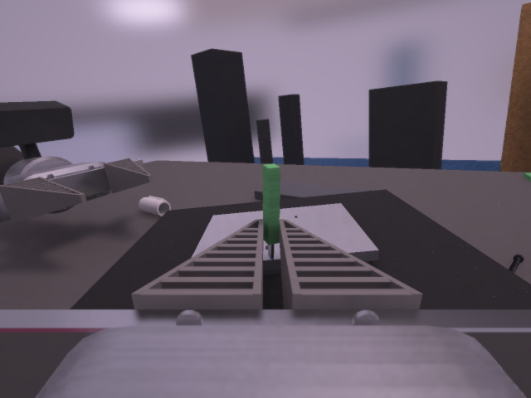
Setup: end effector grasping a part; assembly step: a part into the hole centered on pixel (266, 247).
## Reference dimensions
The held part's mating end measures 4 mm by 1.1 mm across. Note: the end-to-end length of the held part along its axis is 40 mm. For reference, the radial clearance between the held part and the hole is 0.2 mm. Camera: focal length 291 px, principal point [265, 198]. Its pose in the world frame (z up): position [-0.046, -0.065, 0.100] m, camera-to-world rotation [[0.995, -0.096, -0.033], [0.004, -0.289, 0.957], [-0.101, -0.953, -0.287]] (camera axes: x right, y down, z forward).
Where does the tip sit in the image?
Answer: [270, 257]
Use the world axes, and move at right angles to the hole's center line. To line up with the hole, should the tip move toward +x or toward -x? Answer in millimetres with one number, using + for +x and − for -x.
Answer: -1.7
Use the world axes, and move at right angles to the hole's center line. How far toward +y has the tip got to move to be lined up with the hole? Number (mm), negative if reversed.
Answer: 10.2
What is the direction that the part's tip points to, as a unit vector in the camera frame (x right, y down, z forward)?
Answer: [0.00, 0.93, 0.36]
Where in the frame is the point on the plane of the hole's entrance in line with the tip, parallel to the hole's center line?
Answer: [270, 257]
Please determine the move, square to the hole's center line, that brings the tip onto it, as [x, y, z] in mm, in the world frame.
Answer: [-1.7, 10.2, 0.0]
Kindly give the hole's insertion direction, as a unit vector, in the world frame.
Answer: [0.00, 0.00, -1.00]
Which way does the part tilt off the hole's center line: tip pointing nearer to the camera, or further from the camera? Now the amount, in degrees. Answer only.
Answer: 4.7 degrees further
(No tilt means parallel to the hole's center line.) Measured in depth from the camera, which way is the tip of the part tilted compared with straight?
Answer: Away from the camera
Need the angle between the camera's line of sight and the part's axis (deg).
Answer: 57.5
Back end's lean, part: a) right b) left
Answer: a
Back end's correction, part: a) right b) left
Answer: b
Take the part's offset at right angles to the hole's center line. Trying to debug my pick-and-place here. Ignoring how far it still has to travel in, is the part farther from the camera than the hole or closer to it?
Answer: Closer
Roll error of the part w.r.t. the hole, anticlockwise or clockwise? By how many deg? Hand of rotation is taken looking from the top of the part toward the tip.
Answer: Hard to tell from this view: probably between 17.0 degrees clockwise and 34.0 degrees anticlockwise. I'd look again from closer, or from another side.
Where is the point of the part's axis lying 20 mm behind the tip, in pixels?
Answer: [271, 214]
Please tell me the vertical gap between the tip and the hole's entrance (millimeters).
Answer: 0.3
